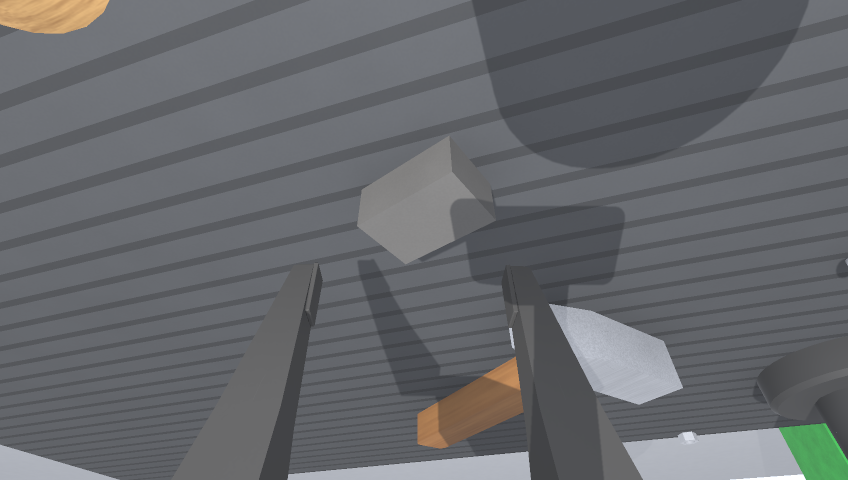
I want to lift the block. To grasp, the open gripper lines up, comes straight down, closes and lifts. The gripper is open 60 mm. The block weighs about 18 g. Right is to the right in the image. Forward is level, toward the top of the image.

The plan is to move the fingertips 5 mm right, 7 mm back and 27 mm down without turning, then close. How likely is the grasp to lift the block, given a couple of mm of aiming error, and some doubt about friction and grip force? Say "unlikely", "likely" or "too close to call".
unlikely

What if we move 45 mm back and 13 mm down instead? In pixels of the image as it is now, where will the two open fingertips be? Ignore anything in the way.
(344, 311) and (485, 312)

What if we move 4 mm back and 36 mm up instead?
(304, 382) and (517, 383)

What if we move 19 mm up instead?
(311, 320) and (511, 322)

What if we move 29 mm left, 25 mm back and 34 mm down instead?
(273, 243) and (416, 244)

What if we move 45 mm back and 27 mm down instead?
(347, 284) and (481, 285)
